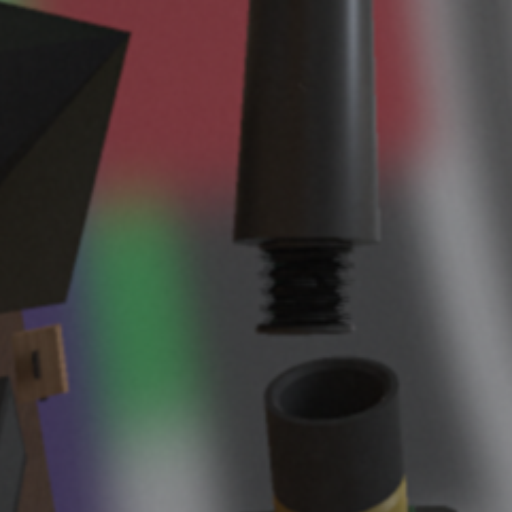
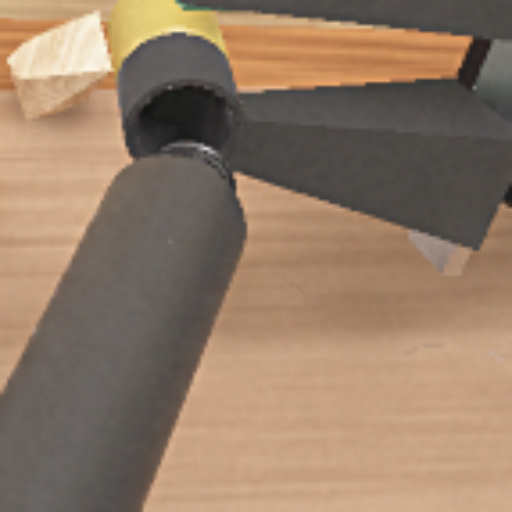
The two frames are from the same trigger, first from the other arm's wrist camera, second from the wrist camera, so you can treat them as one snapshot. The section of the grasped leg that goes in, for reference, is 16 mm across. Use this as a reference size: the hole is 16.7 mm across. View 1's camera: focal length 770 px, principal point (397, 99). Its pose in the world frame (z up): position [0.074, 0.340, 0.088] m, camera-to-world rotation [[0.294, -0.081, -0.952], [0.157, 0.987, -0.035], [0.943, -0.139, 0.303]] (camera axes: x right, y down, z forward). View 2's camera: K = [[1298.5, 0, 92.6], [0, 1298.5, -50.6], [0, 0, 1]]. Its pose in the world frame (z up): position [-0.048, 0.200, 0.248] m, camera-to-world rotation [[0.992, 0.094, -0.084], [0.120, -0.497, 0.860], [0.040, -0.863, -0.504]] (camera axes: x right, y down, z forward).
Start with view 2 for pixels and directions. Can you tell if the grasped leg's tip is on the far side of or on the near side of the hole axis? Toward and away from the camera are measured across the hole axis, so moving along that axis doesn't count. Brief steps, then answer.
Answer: View 2: tip at (191, 182), hole at (185, 130)
View 1: tip at (305, 333), hole at (331, 387)
Let g be the gap along the axis, d the offset away from view 2's camera, and s the offset to the right in view 2
s ≈ -0.8 mm
In view 2 it looks 8.7 mm out along the axis: 0.6 g + 0.8 d = 8.7
In view 1 it looks 8.4 mm out along the axis: 0.89 g - 0.2 d - 0.42 s = 8.4
Solving: g = 9.8 mm, d = 3.5 mm
So: far side
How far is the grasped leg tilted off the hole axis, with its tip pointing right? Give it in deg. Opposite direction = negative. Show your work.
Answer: Tip at (191, 182)
50 mm back along its center line: (113, 354)
If it were straight, that would be at (242, 418)
The difference has a component of 111.6 px left
At about 7.55 px/mm, that's 111.6 / 7.55 = 14.8 mm
Its tail end leans asin(14.8 / 50) = 17° that way, so its tip points right
So: 17
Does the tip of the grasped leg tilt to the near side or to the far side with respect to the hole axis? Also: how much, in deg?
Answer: 15° to the far side
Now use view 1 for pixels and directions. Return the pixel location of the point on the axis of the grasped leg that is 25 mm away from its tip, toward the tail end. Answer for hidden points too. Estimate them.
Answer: (308, 173)
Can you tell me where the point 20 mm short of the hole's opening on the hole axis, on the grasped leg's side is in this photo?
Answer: (322, 266)
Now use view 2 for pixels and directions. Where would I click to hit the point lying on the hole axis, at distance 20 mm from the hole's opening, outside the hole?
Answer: (201, 204)
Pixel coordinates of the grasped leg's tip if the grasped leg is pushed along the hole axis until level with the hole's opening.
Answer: (183, 146)
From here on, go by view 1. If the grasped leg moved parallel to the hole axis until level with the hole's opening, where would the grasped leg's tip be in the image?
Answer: (309, 392)
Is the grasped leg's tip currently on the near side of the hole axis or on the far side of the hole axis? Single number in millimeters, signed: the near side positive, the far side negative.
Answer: 0.7
